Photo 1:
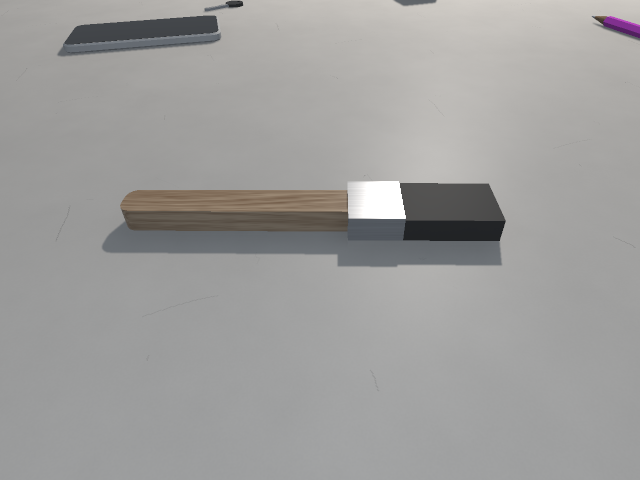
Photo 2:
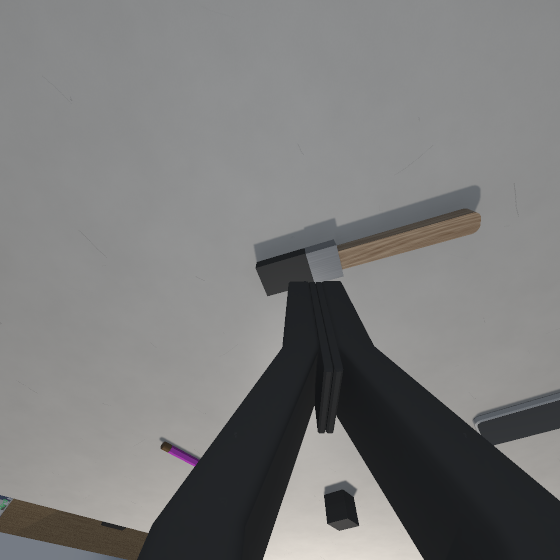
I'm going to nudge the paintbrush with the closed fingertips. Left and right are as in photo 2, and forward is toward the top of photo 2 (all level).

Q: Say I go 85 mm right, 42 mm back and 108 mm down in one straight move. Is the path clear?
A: Yes
